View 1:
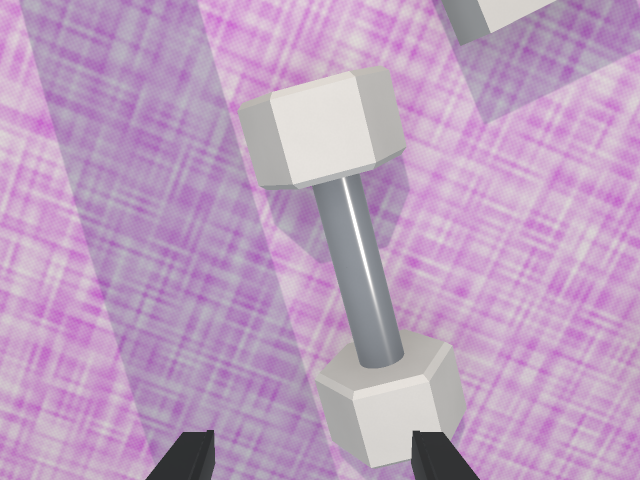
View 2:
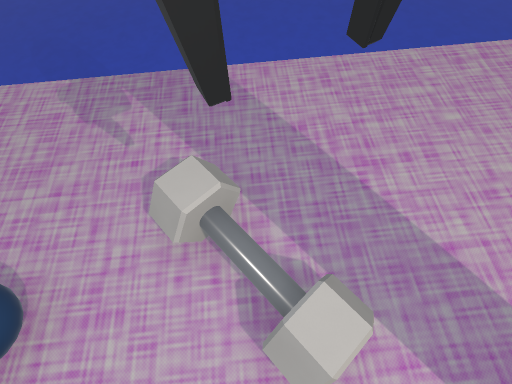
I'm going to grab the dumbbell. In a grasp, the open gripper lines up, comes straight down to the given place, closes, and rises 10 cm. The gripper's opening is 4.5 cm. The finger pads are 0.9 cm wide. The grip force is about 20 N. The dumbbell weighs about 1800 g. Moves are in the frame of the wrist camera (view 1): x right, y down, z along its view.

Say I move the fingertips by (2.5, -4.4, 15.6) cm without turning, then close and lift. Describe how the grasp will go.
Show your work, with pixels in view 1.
Open fingertips: (322, 247) and (414, 247)
Their height above the table: 3.8 cm
Way in: clear.
The fingers overlap it by 0.7 cm from their tips.
They meet a corner or a slope.
That's too steep for friction to hold.
Answer: It slips out of the fingers as they lift.
